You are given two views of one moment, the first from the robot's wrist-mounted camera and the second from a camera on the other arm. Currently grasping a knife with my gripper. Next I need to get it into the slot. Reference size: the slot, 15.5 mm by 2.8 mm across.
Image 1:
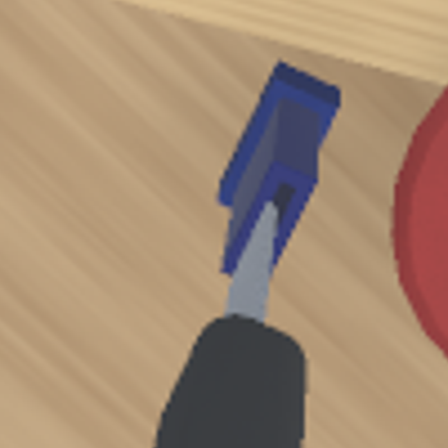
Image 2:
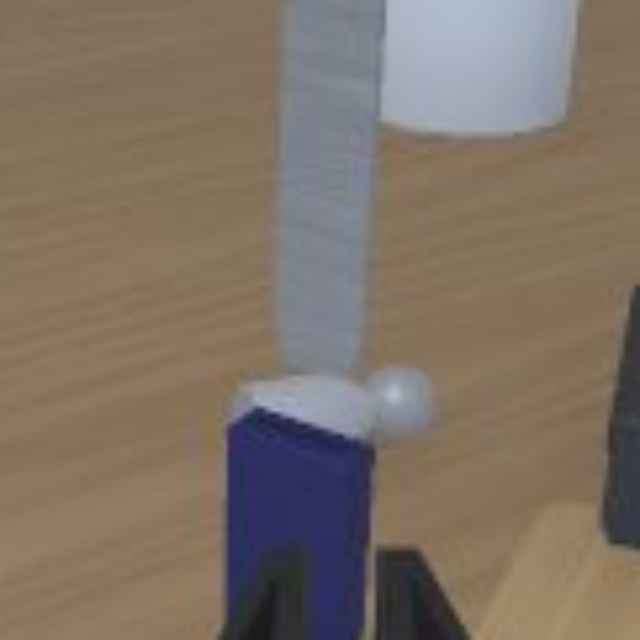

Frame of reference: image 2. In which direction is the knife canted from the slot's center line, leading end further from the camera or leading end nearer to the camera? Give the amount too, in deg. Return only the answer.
0.0°

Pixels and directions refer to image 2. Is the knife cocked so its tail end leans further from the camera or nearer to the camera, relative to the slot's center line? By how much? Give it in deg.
0.0°

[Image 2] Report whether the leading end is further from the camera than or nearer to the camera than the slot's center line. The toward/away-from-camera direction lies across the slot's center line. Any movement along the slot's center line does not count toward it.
further

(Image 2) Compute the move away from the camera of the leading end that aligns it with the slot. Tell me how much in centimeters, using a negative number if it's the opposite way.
-0.2

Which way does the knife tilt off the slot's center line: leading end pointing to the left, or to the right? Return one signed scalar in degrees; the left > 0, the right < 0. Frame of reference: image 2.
0.0

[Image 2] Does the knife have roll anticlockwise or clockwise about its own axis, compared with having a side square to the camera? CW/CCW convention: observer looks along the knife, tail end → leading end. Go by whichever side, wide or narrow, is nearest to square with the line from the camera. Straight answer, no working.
clockwise

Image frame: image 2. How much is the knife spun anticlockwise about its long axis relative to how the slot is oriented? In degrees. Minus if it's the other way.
0.6
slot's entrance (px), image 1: (268, 226)
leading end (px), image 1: (255, 233)
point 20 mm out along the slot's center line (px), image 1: (263, 265)
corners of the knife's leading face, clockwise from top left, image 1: (267, 201), (272, 203), (242, 265), (238, 263)
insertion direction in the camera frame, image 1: [0.07, -0.36, 0.93]
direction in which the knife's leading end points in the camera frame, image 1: [0.07, -0.36, 0.93]
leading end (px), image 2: (318, 370)
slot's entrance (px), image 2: (301, 435)
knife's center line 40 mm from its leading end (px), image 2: (330, 98)
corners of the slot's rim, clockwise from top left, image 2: (250, 423), (261, 416), (352, 446), (341, 454)
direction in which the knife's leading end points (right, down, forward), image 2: [-0.05, 0.90, 0.44]
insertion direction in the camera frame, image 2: [-0.05, 0.90, 0.44]
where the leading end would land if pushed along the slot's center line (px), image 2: (315, 430)
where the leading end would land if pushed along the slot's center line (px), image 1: (257, 215)
